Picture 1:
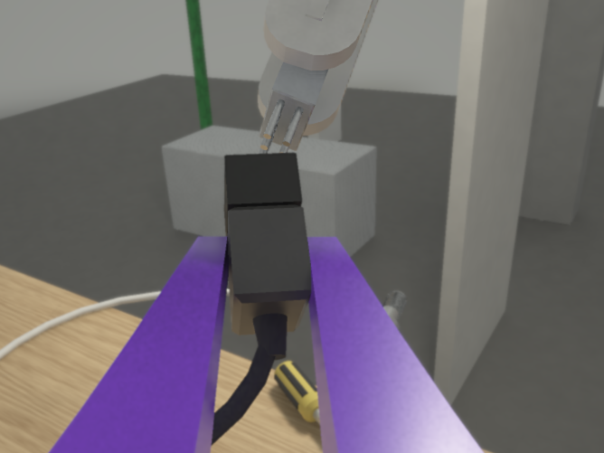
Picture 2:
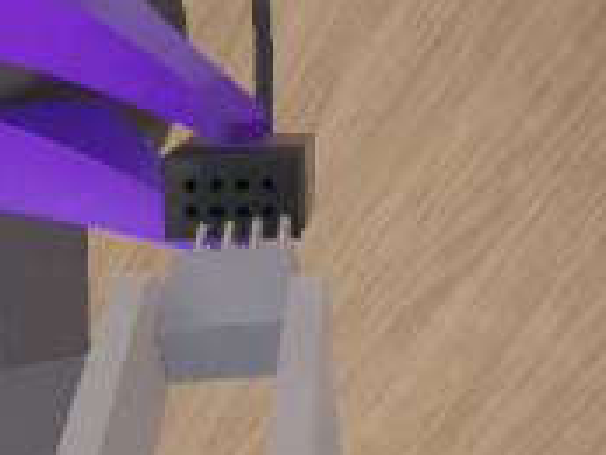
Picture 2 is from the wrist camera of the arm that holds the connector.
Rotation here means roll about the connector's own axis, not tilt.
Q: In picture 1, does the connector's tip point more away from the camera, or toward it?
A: toward

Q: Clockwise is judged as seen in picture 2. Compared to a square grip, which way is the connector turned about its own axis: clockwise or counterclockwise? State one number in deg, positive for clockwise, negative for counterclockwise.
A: -6

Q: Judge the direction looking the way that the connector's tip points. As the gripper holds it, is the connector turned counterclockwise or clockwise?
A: counterclockwise
